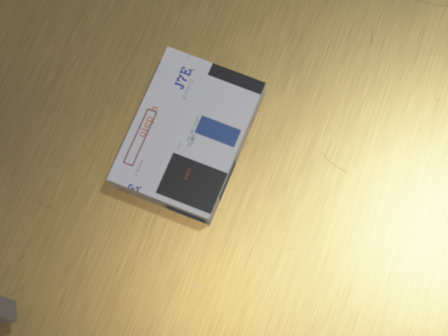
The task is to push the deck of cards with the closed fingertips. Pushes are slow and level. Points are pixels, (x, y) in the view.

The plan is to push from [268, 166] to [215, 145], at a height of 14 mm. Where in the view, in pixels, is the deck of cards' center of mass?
[188, 134]

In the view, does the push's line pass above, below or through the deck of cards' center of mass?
Through it

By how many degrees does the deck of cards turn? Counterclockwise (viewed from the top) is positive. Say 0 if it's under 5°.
0
